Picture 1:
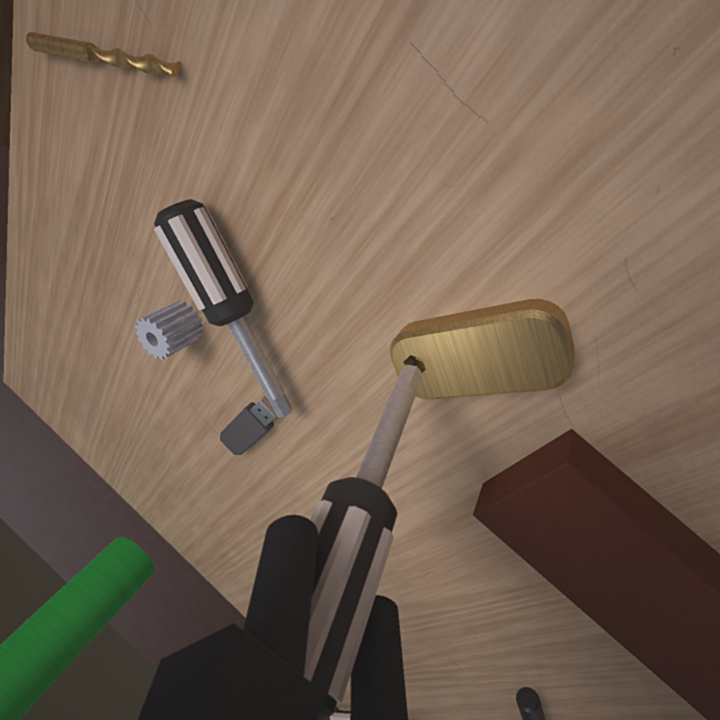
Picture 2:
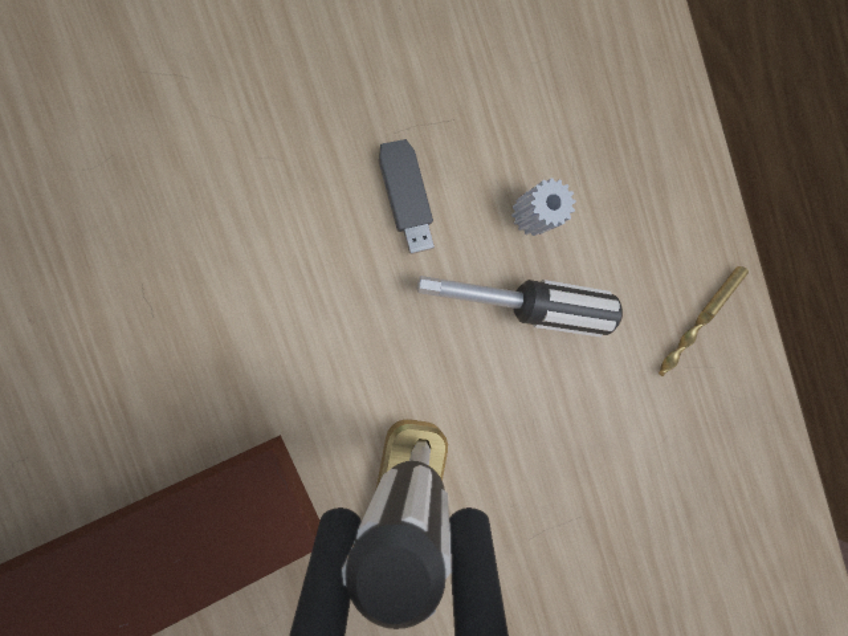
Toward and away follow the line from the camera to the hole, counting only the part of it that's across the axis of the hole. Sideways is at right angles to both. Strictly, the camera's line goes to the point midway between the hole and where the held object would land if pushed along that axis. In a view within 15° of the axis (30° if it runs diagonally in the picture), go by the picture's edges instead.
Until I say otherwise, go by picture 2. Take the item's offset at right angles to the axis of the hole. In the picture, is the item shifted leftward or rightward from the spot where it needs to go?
It's shifted leftward.
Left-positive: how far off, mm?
1 mm
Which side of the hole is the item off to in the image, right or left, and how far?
Left, 1 mm
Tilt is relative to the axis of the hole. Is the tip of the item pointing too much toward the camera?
No
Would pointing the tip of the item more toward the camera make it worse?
No
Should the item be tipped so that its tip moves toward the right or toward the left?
Its tip should move toward the left.
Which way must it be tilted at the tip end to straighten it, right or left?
left
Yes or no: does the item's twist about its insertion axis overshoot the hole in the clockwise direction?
No
